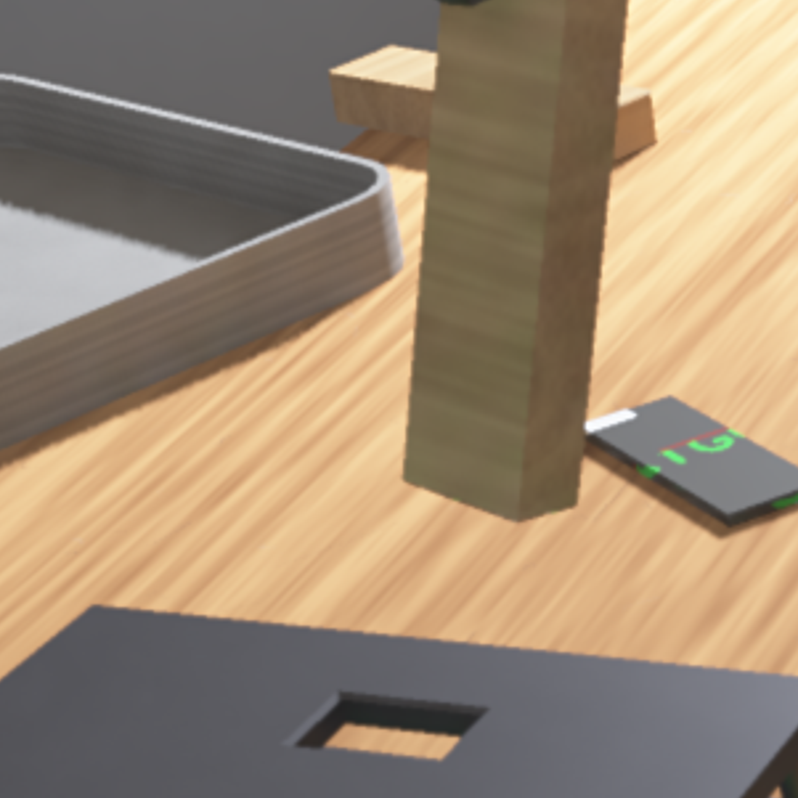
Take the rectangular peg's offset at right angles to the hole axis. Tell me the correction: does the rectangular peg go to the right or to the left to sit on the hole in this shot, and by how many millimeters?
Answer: To the left, 20.2 millimeters
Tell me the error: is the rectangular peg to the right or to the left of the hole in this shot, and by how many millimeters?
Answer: To the right, 20.2 millimeters
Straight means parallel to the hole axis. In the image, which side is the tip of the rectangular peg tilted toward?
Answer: Left
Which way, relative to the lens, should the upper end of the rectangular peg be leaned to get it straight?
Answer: Toward the lens
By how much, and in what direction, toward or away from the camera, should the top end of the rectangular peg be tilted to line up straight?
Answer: 5° toward the camera
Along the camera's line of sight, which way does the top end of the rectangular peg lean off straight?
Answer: Away from the camera
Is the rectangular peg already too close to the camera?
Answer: No
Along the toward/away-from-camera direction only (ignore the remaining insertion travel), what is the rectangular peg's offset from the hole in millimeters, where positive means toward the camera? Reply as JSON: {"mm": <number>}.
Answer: {"mm": -16.0}
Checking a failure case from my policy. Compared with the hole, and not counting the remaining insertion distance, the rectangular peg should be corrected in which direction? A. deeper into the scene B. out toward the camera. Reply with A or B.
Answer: B
